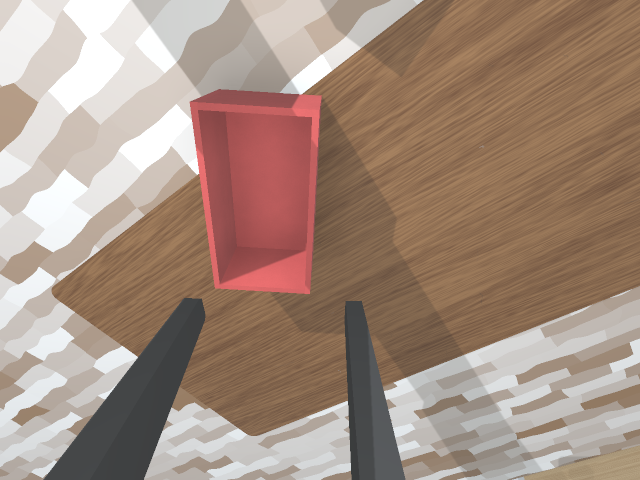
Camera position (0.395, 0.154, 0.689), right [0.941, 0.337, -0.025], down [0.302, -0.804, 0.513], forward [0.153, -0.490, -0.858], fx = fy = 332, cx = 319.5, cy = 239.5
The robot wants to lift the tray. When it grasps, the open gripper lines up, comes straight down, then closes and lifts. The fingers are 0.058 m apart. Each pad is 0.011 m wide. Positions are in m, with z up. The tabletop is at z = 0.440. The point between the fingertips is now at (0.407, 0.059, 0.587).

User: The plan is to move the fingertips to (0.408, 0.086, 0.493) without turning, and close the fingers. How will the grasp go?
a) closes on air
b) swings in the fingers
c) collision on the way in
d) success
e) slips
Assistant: d

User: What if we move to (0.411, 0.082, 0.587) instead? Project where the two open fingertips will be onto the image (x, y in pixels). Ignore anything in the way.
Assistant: (223, 267) and (377, 269)

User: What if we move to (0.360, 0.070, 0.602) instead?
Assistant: (56, 274) and (228, 277)

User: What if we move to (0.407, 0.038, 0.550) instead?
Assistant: (219, 286) and (327, 288)

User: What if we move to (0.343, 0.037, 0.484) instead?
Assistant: (154, 200) and (238, 201)
